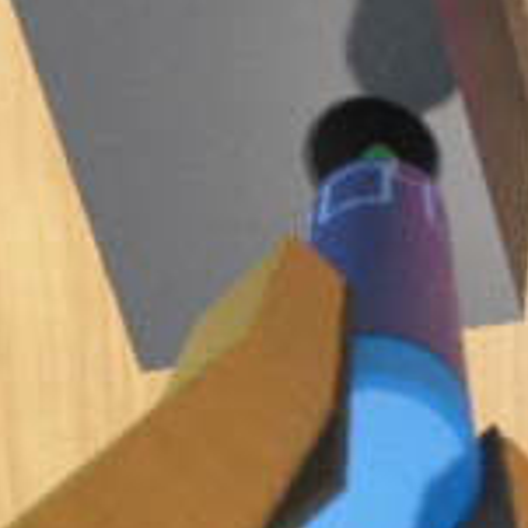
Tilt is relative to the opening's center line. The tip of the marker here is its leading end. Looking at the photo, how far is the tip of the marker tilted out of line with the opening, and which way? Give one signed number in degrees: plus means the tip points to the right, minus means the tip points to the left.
-6°
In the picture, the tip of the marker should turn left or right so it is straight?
right
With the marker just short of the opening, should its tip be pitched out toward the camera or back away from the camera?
Out toward the camera
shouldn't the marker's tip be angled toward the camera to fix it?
yes
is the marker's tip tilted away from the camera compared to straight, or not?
yes
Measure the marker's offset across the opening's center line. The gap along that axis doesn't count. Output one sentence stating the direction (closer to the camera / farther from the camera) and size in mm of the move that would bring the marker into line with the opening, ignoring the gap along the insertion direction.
Move it 2 mm farther from the camera.
